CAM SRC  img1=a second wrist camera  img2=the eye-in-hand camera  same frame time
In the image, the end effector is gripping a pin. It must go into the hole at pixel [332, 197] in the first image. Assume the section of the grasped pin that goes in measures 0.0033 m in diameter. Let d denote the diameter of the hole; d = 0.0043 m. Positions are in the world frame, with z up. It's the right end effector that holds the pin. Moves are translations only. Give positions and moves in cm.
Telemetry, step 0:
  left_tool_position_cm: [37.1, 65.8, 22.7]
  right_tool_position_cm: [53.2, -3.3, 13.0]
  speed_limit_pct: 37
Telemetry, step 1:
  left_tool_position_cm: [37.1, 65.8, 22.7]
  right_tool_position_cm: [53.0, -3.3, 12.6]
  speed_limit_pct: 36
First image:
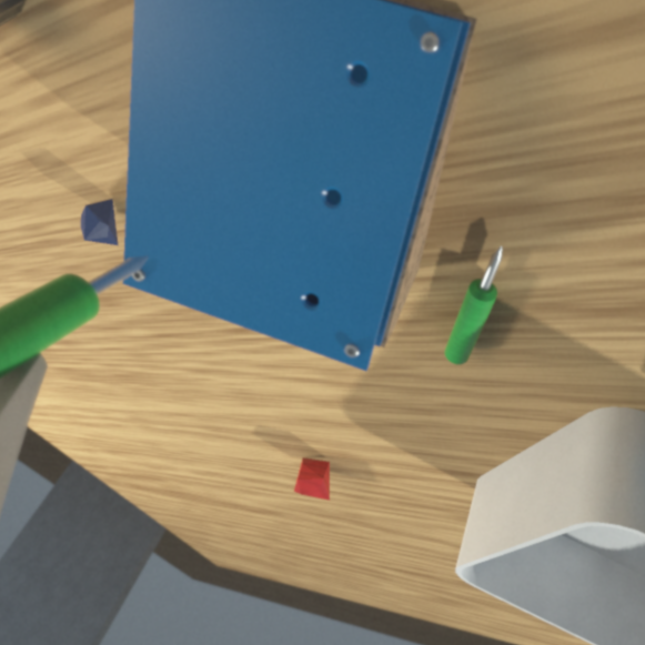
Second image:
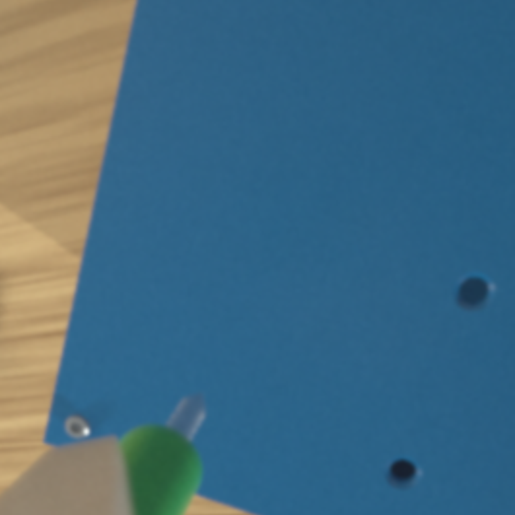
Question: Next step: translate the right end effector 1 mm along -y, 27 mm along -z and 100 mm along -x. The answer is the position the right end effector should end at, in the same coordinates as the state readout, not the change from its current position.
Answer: [43.0, -3.4, 9.9]

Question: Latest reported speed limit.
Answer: 36%
